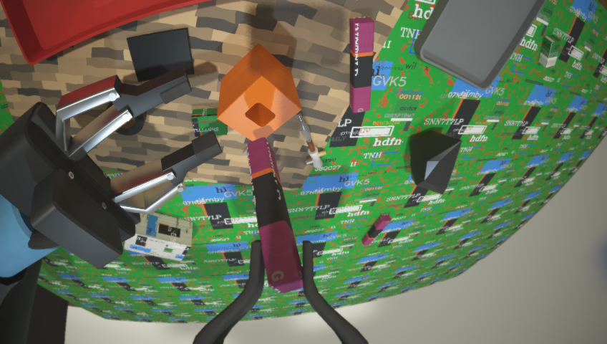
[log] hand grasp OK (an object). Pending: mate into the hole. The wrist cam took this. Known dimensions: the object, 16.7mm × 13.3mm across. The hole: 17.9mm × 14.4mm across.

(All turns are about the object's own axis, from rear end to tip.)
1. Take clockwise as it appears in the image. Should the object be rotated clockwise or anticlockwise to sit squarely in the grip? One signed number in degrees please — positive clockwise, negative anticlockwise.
+15

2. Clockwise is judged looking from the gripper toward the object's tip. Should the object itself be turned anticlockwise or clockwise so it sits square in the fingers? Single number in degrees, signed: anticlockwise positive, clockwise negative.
-15

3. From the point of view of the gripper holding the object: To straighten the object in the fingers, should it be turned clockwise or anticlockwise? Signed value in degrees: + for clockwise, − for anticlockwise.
+15
